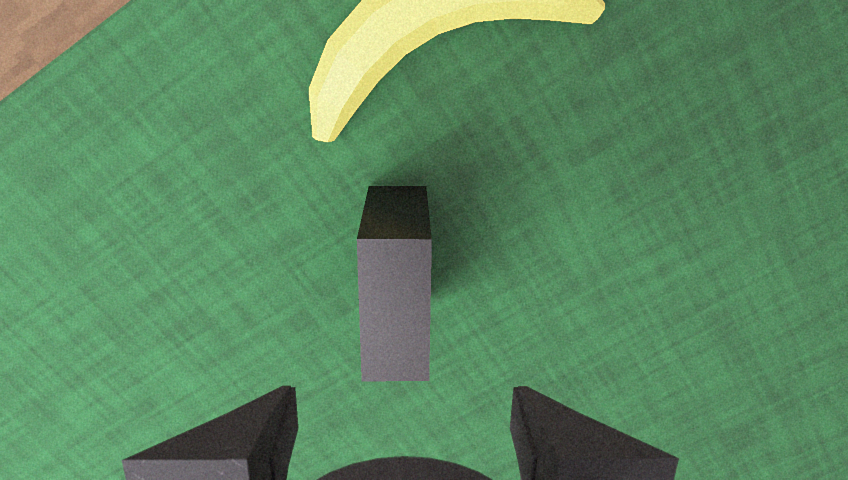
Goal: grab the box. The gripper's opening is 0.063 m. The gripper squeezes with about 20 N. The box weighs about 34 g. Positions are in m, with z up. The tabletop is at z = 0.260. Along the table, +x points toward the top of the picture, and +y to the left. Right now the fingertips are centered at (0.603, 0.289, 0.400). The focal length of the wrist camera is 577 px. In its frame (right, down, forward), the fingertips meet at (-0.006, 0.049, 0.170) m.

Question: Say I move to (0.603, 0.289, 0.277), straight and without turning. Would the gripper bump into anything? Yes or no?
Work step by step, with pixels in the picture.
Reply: Path of the gripper's tip: (404, 407) to (406, 247)
Height above the table: 0.140 m to 0.017 m
After 0.112 m, the body of the gripper hits the box at (358, 279).
Answer: Yes
